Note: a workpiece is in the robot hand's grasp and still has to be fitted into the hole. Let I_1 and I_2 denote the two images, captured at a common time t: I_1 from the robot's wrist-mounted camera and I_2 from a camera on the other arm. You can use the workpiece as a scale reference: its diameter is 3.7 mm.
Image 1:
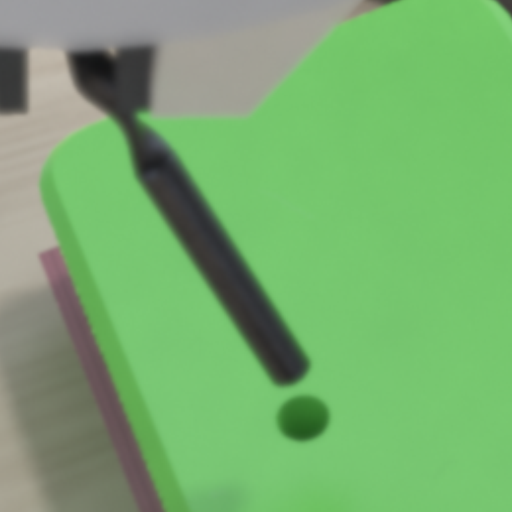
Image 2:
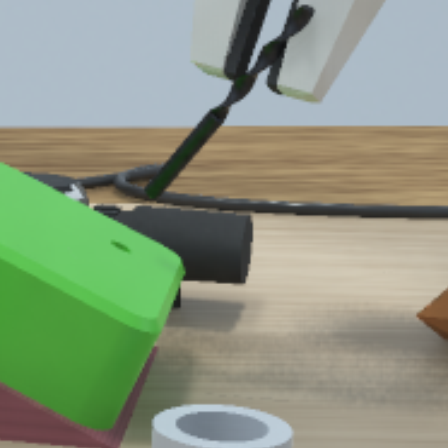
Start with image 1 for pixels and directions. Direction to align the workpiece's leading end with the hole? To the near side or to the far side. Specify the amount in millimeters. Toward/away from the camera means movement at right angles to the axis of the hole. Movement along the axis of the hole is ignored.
far side, 2.9 mm

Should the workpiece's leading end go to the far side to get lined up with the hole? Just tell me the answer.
yes

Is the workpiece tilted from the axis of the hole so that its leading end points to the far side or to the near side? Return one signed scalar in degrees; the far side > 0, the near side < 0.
-19

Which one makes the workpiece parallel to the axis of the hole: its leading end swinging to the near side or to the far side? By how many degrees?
far side, 19 degrees

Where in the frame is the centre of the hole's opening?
(303, 418)

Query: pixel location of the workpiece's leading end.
(292, 373)

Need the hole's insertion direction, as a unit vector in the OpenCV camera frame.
[0.23, 0.55, 0.80]

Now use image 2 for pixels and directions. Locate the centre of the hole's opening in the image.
(121, 246)

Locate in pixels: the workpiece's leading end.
(151, 193)

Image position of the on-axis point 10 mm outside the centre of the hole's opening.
(142, 203)

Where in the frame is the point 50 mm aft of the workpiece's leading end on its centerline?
(297, 20)

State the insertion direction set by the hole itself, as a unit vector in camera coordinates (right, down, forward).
[-0.43, 0.89, 0.16]

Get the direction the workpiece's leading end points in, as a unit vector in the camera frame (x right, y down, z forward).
[-0.51, 0.68, 0.52]

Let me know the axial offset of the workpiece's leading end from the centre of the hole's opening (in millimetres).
12.2 mm

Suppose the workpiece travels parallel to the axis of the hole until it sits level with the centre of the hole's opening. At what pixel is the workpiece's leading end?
(125, 245)

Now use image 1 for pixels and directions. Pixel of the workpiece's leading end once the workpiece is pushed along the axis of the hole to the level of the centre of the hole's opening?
(309, 445)

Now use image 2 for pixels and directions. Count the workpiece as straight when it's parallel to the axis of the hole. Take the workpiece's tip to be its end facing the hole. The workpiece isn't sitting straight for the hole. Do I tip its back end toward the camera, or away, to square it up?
Away

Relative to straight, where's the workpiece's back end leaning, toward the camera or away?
It's leaning toward the camera.

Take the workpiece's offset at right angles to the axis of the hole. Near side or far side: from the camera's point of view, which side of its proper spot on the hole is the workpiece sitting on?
Far side
